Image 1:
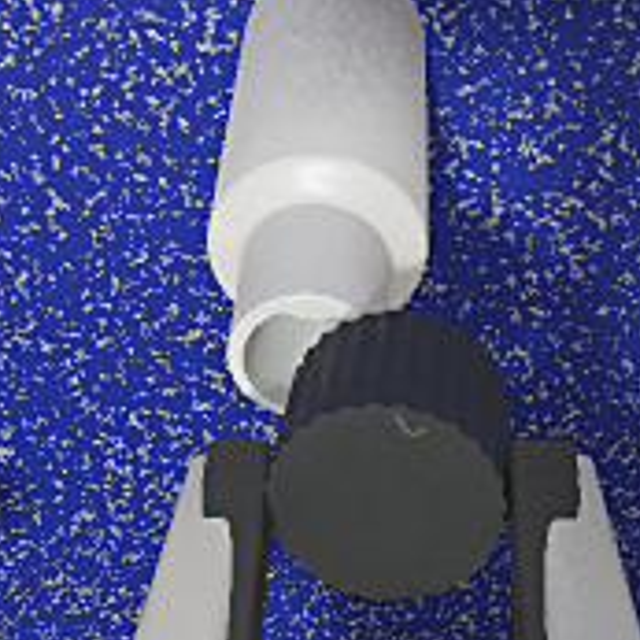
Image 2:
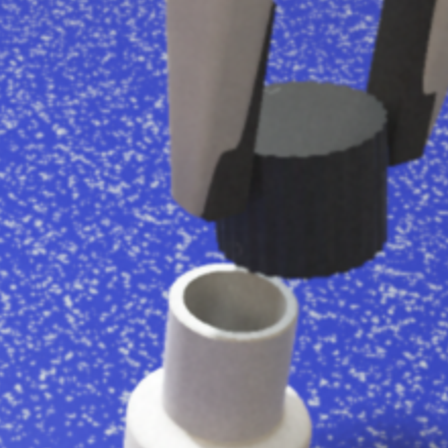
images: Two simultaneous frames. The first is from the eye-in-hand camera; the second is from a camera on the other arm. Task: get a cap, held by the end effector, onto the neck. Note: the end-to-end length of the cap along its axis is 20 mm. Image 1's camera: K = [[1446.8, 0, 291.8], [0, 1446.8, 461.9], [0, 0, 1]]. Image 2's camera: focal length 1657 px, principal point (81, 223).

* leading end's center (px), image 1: (399, 406)
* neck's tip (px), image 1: (307, 361)
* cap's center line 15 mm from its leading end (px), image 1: (388, 480)
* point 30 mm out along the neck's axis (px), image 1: (291, 539)
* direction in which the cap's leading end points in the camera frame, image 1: [0.14, -0.56, 0.81]
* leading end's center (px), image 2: (301, 236)
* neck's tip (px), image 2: (234, 300)
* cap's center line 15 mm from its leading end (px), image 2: (298, 147)
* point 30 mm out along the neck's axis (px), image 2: (256, 129)
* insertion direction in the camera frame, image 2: [-0.05, 0.83, 0.56]
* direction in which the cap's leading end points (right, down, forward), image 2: [0.09, 0.87, 0.48]
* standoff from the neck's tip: 8 mm
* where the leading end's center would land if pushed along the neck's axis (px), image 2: (294, 280)
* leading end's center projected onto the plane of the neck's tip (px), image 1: (400, 361)

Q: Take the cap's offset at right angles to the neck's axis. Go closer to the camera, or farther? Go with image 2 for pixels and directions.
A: Closer.

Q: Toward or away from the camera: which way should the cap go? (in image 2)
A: Toward the camera

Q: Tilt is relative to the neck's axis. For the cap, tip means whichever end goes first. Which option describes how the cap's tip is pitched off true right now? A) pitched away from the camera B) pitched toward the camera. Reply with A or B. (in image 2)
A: B

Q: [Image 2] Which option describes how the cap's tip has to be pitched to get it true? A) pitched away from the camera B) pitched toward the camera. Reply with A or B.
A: A

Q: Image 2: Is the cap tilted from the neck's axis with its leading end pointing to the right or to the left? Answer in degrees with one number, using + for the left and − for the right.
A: -9

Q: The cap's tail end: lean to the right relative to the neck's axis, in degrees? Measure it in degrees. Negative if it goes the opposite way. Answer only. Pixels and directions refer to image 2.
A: -9
